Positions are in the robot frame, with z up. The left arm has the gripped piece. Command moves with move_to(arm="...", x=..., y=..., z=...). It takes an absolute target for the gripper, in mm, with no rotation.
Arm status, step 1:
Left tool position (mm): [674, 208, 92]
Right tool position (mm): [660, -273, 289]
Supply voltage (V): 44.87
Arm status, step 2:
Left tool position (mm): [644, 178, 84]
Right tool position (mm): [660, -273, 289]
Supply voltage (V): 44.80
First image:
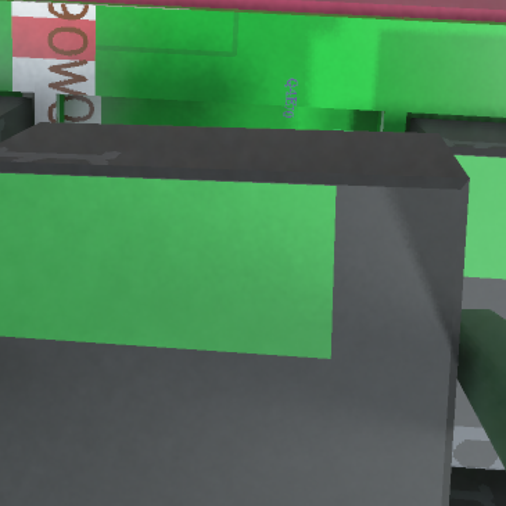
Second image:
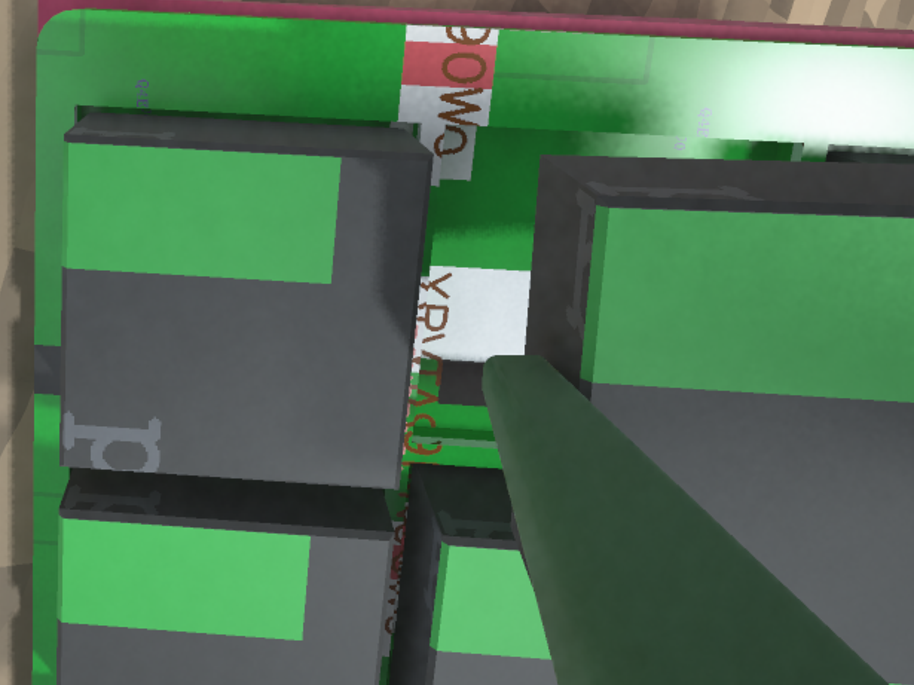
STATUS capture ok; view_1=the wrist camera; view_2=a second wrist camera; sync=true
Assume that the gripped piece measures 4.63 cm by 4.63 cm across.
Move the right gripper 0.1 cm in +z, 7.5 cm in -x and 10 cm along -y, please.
move_to(arm="right", x=585, y=-373, z=290)

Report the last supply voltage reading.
44.80 V
